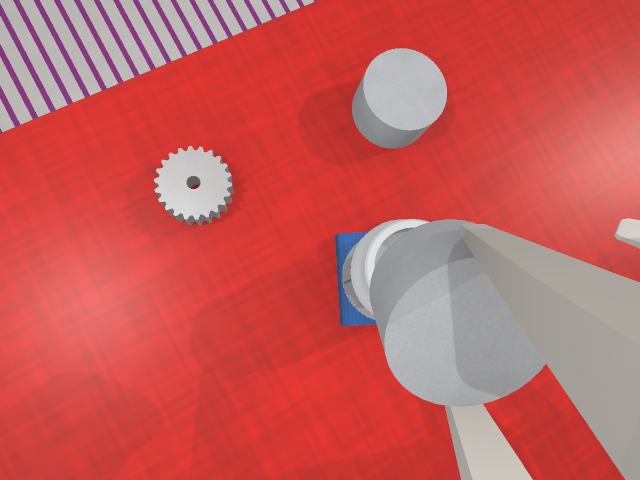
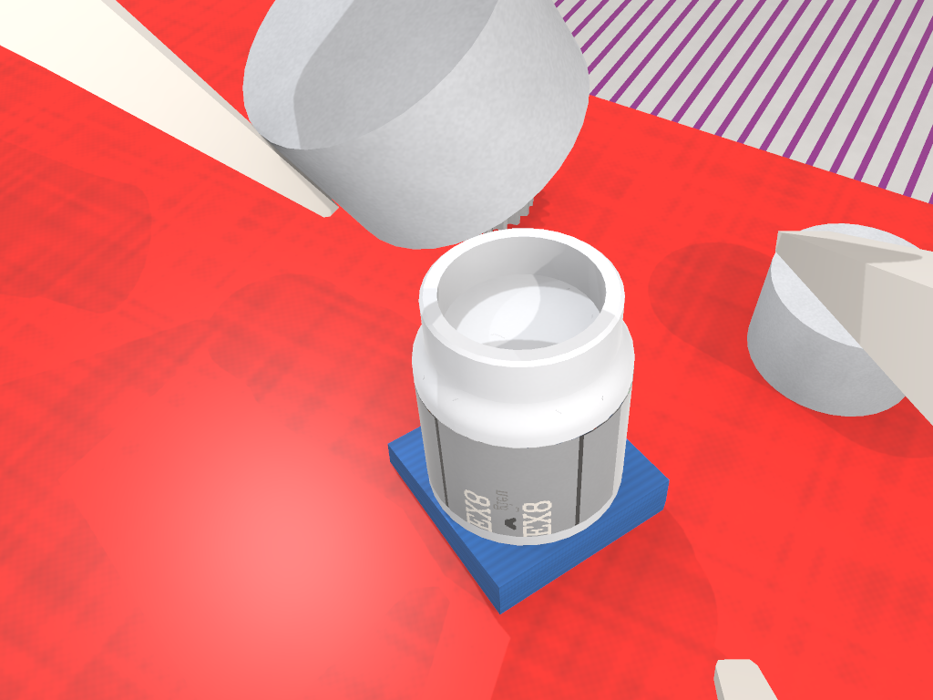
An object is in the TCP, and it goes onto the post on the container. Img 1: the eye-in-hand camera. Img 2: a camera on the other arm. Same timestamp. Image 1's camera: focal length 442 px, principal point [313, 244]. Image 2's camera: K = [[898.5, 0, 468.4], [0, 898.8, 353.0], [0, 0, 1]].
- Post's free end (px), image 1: [415, 268]
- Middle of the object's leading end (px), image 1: [441, 287]
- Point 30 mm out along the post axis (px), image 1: [436, 261]
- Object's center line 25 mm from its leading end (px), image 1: [466, 327]
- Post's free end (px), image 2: [520, 289]
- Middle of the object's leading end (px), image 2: [461, 129]
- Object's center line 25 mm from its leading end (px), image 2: [384, 35]
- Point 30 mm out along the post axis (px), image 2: [518, 173]
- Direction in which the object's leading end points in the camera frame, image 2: [0.49, 0.41, 0.77]
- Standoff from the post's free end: 0.0421 m
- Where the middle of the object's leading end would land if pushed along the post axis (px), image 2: [474, 300]
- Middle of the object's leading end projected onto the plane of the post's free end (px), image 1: [409, 291]

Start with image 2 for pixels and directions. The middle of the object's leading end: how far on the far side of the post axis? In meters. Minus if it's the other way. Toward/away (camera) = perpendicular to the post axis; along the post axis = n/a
-0.0028

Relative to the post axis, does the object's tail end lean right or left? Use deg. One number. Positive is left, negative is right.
26

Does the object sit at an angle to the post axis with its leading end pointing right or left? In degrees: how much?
Right, 26°

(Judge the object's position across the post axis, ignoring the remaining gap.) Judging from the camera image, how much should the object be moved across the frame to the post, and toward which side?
10.2 mm toward the right

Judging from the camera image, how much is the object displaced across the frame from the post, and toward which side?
10.2 mm toward the left

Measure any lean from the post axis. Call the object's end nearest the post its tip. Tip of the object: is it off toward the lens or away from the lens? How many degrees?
Away from the lens, 15°

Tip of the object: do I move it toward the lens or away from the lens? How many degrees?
Toward the lens, 15°
